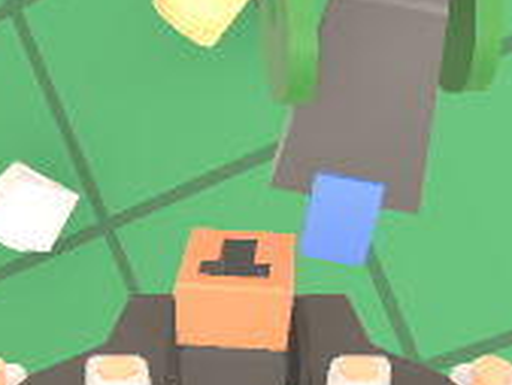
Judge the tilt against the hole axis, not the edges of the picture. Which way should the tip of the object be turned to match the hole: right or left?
Right

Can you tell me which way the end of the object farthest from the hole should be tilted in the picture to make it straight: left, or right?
Left

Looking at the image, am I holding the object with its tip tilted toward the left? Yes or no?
Yes

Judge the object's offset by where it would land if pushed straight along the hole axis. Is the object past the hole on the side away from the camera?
No

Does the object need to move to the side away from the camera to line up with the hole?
Yes

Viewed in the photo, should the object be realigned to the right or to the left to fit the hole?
Left
